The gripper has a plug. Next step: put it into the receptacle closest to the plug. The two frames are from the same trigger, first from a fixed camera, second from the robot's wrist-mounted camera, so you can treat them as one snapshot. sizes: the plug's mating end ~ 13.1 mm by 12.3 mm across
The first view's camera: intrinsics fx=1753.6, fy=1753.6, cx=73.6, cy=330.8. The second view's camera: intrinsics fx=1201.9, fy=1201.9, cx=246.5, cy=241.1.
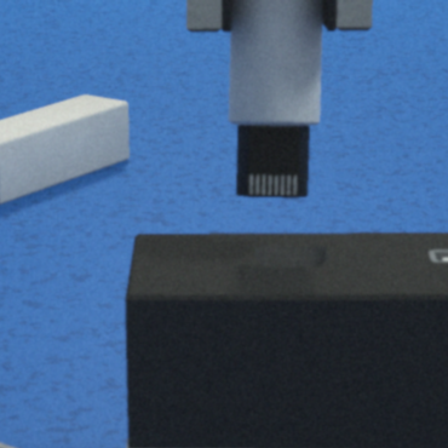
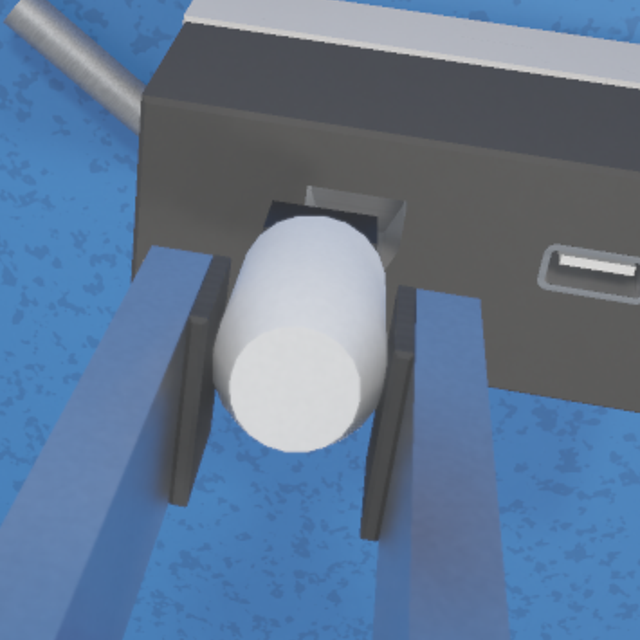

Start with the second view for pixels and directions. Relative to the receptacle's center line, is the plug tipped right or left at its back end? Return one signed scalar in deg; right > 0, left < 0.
+1
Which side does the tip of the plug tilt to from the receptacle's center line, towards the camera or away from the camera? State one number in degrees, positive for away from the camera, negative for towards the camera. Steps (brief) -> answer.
Tip at (317, 254)
30 mm back along its center line: (303, 338)
If it were straight, that would be at (287, 399)
The difference has a component of 57.9 px towards the camera
At about 7.92 px/mm, that's 57.9 / 7.92 = 7.3 mm
Its back end leans asin(7.3 / 30) = 14° that way, so its tip points away from the camera
Answer: +14
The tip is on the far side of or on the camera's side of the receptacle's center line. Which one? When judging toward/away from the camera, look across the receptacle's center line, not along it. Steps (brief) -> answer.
The second view: tip at (317, 254), receptacle at (350, 234)
The first view: tip at (271, 196), receptacle at (291, 256)
Let g be the gap along the axis, d the offset away from the second view's camera, and s the offset to the right in the second view
s ≈ -3.7 mm
In the second view it looks 3.2 mm out along the axis: 0.49 g + 0.87 d + 0.02 s = 3.2
In the first view it looks 11.2 mm out along the axis: 0.95 g - 0.32 d = 11.2
Solving: g = 11.0 mm, d = -2.4 mm
Answer: Camera's side
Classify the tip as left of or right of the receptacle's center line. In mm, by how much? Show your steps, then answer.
Tip at (317, 254), receptacle at (350, 234)
Gap along the axis ≈ 11.0 mm
Pushed straight in, it lands at (326, 213)
Its miss has a component of 27.8 px left
Scale that way ≈ 7.52 px/mm
Offset = 27.8 / 7.52 = 3.7 mm
Answer: Left, 3.7 mm
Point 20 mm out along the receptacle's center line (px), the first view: (292, 151)
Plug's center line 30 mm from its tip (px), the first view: (276, 31)
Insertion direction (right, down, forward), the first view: [0.03, 0.93, 0.36]
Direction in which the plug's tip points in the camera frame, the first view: [-0.01, 0.99, 0.12]
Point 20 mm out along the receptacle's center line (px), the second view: (337, 315)
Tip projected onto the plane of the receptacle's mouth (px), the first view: (271, 252)
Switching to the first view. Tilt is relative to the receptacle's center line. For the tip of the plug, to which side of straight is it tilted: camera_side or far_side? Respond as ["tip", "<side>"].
["tip", "camera_side"]
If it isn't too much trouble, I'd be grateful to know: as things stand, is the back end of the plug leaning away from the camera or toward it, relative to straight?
Away
